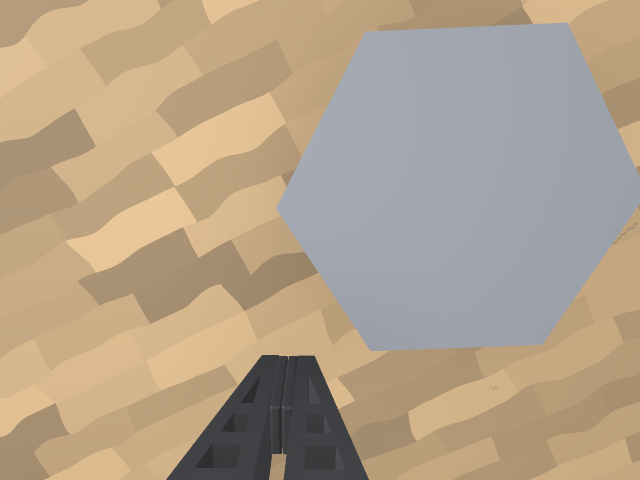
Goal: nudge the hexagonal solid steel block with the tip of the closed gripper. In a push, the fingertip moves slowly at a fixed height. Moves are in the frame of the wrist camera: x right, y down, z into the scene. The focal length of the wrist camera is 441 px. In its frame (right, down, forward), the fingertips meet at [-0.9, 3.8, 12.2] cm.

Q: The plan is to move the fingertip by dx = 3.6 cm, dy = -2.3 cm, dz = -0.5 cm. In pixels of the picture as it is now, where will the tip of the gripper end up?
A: [423, 295]

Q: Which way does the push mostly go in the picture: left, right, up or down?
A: right

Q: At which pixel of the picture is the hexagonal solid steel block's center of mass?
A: [449, 195]

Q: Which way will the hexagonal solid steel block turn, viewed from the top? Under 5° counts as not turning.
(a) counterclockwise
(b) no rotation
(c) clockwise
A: a

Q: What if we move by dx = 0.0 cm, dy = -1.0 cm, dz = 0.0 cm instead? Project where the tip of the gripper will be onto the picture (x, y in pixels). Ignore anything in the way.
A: [288, 341]

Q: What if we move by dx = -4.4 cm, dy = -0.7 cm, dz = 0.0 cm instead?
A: [130, 351]

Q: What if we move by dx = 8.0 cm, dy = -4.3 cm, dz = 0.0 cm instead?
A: [579, 220]

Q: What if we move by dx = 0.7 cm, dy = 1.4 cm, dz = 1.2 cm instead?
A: [315, 409]
